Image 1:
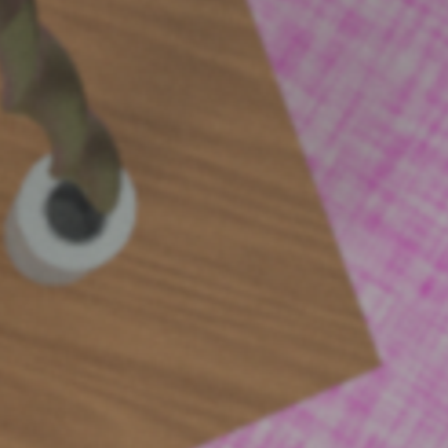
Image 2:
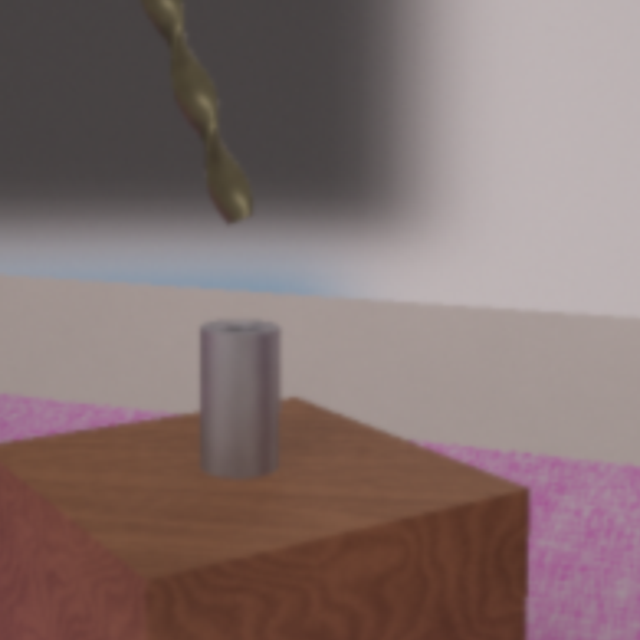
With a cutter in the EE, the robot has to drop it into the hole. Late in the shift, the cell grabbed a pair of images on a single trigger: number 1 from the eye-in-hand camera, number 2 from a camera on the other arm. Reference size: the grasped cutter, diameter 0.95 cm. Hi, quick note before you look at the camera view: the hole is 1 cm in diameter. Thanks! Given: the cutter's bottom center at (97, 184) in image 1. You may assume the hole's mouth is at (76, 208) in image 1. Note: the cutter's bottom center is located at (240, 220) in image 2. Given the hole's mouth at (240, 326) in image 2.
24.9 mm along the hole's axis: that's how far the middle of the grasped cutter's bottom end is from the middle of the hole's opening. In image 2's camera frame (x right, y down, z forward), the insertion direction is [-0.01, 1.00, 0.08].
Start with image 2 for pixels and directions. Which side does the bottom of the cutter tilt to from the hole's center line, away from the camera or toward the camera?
Toward
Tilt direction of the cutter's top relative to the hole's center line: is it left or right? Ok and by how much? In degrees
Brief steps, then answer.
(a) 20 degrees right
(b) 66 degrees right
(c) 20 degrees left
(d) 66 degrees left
Bottom at (240, 220)
50 mm back along its center line: (168, 17)
If it were straight, that would be at (241, 1)
The difference has a component of 73.6 px left
At about 4.35 px/mm, that's 73.6 / 4.35 = 16.9 mm
Its top leans asin(16.9 / 50) = 20° that way, so its bottom points right
Final answer: c
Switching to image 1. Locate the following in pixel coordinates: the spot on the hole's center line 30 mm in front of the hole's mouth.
(103, 178)
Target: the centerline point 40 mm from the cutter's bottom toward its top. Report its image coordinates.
(28, 71)
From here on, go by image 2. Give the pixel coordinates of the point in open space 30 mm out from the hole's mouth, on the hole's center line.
(240, 198)
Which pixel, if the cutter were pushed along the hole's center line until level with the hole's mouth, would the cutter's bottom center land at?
(239, 326)
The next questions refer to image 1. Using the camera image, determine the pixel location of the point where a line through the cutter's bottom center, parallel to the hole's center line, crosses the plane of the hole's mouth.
(76, 208)
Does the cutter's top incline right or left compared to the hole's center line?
Left
